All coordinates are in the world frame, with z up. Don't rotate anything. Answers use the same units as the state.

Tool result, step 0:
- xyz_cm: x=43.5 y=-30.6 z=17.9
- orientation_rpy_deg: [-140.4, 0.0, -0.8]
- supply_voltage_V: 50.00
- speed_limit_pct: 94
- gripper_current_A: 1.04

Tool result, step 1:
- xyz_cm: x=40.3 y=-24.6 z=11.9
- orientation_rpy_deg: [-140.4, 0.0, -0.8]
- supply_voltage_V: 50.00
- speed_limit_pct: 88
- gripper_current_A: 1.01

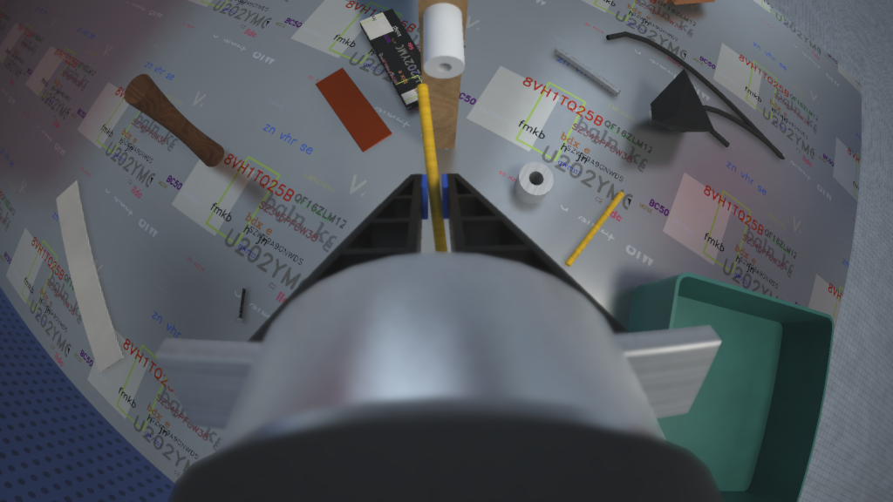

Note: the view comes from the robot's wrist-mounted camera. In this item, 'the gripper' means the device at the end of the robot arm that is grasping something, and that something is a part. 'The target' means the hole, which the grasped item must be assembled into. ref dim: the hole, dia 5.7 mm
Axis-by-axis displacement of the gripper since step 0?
x=-3.2 y=6.0 z=-6.0

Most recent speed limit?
88%

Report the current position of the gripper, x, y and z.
x=40.3 y=-24.6 z=11.9
